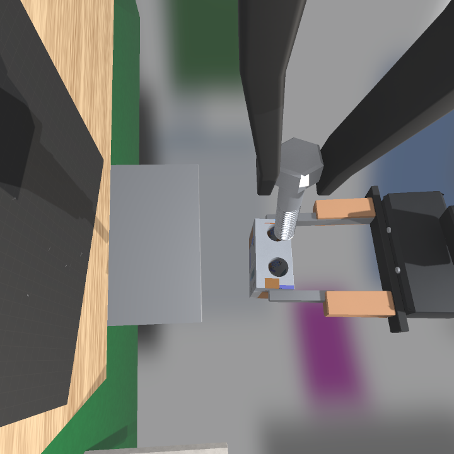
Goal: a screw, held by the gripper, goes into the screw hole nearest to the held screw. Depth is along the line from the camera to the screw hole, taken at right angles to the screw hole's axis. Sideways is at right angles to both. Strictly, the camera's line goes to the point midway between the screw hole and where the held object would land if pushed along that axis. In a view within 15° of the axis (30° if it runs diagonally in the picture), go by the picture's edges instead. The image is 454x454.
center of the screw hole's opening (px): (276, 232)
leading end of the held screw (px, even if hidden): (284, 232)
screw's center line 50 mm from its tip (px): (290, 195)
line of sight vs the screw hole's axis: 24.8°
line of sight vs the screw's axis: 28.3°
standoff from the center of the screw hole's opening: 27.5 mm
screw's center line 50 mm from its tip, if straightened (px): (301, 202)
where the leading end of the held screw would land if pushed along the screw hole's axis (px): (277, 244)
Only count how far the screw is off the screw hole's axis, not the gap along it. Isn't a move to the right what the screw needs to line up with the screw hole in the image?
No
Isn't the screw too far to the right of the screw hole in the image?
Yes
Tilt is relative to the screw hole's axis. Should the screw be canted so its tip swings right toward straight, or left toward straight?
Left
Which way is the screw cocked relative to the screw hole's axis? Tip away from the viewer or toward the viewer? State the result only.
toward
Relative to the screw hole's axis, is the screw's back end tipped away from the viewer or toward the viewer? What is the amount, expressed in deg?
away, 1.6°
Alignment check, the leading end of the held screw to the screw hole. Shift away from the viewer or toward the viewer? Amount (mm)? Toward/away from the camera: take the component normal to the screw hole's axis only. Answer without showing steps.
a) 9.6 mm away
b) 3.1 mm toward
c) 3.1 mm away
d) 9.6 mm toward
a
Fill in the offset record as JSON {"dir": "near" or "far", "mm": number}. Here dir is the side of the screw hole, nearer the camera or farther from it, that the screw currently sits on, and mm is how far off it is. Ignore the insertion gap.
{"dir": "near", "mm": 9.6}
